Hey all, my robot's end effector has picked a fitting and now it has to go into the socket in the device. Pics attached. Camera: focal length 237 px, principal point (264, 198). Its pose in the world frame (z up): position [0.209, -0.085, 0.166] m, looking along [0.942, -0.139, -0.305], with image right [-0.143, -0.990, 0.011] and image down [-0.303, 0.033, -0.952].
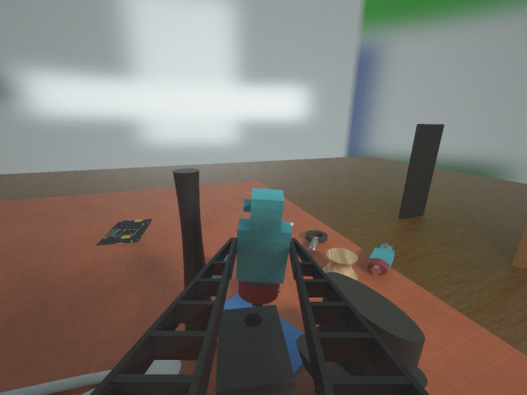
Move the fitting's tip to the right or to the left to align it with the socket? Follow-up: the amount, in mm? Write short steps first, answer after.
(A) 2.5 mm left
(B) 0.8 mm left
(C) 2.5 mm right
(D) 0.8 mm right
Lower end at (257, 299), socket at (253, 320)
Gap along the axis ≈ 17.3 mm
Pushed straight in, it lands at (257, 324)
Its miss has a component of 4.5 px to the right
Scale that way ≈ 1.77 px/mm
Offset = 4.5 / 1.77 = 2.5 mm
Answer: A

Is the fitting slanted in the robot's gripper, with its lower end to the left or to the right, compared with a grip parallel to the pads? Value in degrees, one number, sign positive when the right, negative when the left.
-4

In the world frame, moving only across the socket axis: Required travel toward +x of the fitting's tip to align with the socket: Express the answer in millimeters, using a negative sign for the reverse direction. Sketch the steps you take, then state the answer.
Move to the right ≈ -2.5 mm, along [-0.10, -0.99, 0.00]
Move away from the viewer ≈ 3.3 mm, along [0.99, -0.10, 0.00]
x: -2.5 × -0.1 + 3.3 × 0.99 = 3.5 mm
Answer: 3.5

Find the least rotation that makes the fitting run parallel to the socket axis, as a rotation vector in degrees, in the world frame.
[-2, 13, 0]

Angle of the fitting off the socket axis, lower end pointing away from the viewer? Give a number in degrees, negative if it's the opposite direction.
12

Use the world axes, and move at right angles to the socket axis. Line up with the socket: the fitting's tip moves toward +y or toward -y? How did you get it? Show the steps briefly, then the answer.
Move to the right ≈ -2.5 mm, along [-0.10, -0.99, 0.00]
Move away from the viewer ≈ 3.3 mm, along [0.99, -0.10, 0.00]
y: -2.5 × -0.99 + 3.3 × -0.1 = 2.1 mm
Answer: +y

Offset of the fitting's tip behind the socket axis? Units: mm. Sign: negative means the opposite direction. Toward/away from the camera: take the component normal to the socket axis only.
-3.3

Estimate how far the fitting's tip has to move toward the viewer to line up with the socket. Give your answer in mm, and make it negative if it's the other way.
-3.3

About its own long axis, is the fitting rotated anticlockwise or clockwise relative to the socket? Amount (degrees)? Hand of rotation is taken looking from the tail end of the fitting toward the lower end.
8° clockwise

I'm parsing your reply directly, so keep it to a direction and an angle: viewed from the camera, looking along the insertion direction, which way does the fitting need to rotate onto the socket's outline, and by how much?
counterclockwise 8°

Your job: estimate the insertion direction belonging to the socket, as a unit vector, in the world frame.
[0.00, 0.00, -1.00]
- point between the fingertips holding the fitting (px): (263, 241)
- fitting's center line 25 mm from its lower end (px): (260, 265)
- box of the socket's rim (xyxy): [243, 313, 262, 327]
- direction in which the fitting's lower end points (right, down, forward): [-0.08, 0.86, 0.50]
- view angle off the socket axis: 45°
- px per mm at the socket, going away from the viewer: 1.4
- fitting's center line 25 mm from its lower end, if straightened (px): (257, 258)
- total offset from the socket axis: 4.2 mm
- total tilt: 13°
